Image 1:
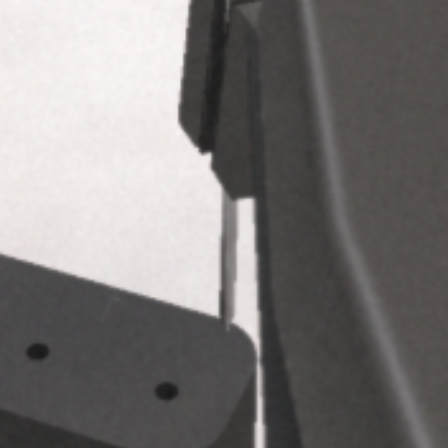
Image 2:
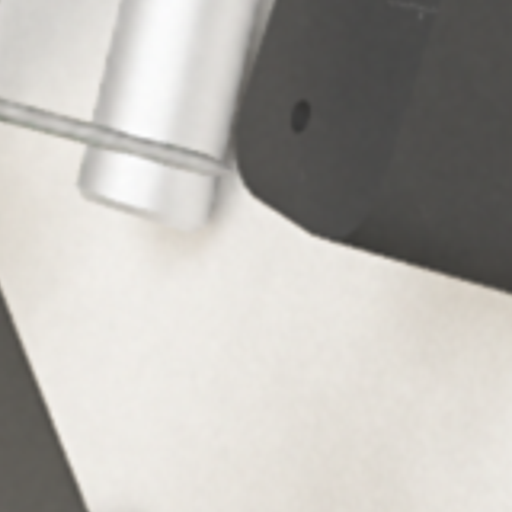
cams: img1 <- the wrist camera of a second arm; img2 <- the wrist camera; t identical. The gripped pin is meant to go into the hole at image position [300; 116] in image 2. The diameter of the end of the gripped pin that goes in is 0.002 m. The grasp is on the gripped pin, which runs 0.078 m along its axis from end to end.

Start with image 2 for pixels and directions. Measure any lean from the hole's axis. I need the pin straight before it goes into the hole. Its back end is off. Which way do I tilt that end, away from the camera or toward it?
Toward the camera.
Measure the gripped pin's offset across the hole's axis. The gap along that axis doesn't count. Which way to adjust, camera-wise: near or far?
Far.
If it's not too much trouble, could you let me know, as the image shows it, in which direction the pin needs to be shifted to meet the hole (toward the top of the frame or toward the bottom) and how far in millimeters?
Toward the top of the frame, 6.6 mm
